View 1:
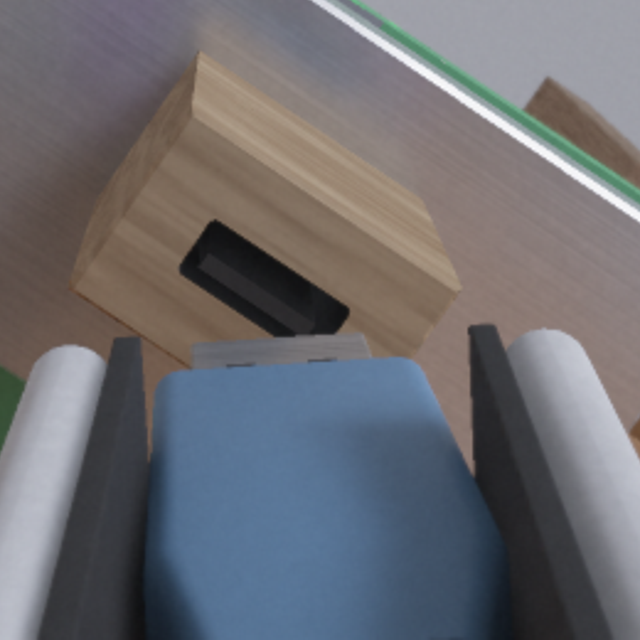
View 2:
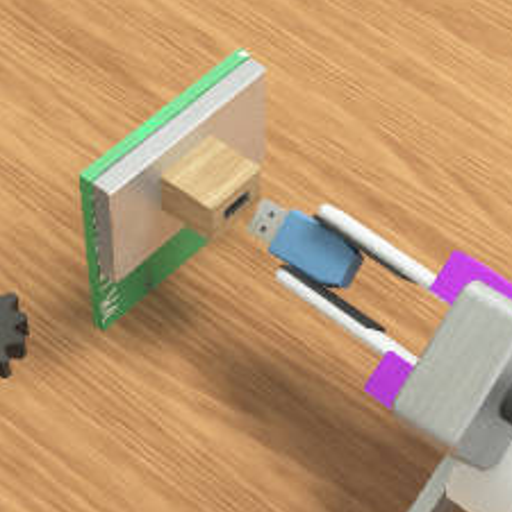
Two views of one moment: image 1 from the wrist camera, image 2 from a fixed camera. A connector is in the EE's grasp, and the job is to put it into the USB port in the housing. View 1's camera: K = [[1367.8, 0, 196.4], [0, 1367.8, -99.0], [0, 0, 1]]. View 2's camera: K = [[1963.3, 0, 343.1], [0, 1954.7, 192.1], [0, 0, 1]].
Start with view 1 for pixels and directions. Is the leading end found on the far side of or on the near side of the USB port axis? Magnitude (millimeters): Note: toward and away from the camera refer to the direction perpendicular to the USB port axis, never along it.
Far side, 3.0 mm
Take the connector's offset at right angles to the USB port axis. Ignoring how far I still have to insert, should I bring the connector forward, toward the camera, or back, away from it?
I should bring it forward.
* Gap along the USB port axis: 6.7 mm
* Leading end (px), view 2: (257, 215)
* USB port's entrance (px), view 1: (264, 290)
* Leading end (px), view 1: (278, 368)
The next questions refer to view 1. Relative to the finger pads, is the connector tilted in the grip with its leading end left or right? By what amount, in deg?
Left, 4°
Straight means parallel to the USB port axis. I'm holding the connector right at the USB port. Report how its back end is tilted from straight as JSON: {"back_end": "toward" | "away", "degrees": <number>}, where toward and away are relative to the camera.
{"back_end": "toward", "degrees": 3}
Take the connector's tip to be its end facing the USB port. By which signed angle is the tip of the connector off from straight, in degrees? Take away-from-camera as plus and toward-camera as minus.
+3°
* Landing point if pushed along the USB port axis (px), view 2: (241, 205)
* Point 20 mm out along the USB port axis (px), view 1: (271, 415)
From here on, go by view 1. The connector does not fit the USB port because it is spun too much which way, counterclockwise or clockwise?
counterclockwise
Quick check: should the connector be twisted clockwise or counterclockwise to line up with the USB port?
clockwise
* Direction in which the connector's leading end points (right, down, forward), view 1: [-0.01, -0.03, 1.00]
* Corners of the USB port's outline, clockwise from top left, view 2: (223, 211), (249, 189), (249, 199), (223, 221)
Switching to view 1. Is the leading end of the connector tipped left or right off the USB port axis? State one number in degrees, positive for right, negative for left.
-2
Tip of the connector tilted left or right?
Left
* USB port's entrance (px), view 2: (236, 205)
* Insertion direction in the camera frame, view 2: [-0.77, -0.49, 0.40]
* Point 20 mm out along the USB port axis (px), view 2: (283, 236)
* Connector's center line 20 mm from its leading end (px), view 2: (304, 243)
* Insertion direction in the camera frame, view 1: [0.03, -0.09, 1.00]
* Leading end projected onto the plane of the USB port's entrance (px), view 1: (275, 330)
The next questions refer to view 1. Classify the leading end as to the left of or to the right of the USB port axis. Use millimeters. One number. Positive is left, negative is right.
-0.6
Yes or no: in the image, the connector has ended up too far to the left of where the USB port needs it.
No
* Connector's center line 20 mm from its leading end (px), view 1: (304, 503)
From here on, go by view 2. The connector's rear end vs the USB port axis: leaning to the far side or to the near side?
Near side
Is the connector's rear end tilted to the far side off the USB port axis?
No
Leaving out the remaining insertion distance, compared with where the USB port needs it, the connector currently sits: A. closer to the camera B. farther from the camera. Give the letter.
B
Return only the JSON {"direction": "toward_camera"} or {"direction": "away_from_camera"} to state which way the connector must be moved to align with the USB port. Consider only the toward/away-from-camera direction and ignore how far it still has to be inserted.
{"direction": "toward_camera"}
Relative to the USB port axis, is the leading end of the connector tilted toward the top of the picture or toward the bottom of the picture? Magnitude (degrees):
Down, 2°
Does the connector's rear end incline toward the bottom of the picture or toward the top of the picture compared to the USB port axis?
Up
